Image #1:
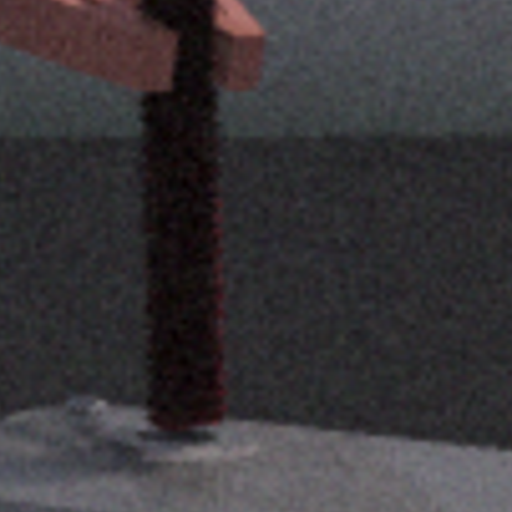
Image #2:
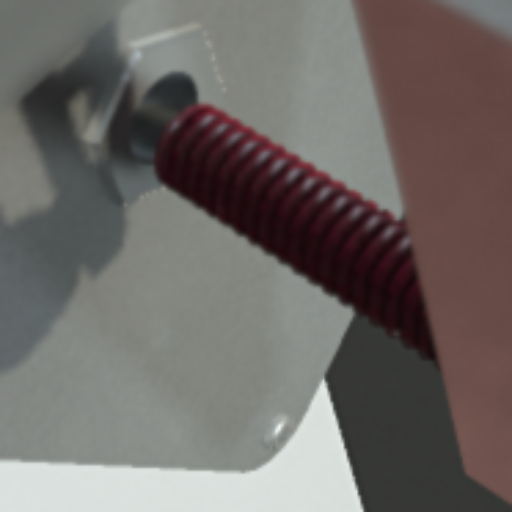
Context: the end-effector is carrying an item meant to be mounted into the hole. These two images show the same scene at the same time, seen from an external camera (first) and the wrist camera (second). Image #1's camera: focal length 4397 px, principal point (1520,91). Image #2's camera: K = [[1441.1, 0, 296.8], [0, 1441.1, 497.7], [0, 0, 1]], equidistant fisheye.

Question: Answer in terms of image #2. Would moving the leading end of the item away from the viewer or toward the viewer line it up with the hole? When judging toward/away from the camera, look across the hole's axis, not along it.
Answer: toward
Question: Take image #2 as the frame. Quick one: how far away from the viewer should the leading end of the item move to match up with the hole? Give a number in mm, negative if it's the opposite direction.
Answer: -1.6
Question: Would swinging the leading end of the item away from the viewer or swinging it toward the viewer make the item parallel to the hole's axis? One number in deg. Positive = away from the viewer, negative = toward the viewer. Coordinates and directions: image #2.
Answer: -2
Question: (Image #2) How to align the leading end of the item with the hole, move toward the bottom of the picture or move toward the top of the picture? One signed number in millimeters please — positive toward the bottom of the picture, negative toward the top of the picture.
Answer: -1.2
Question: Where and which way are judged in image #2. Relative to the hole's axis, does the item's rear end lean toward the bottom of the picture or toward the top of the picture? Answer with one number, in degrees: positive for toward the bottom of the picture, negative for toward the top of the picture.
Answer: 6
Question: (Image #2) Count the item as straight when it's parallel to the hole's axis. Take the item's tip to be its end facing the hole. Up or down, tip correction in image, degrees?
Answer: Down 6°
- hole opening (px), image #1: (176,435)
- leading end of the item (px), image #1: (186,420)
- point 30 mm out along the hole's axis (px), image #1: (193,139)
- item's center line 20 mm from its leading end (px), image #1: (182,225)
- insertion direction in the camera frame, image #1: [-0.08, 0.99, 0.09]
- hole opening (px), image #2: (165,118)
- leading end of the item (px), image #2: (186,144)
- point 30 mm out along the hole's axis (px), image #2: (477,266)
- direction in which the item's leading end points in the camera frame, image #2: [-0.73, -0.56, 0.41]
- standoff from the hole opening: 1.9 mm
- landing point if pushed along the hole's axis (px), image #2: (168,136)
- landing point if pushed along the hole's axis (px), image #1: (185,439)
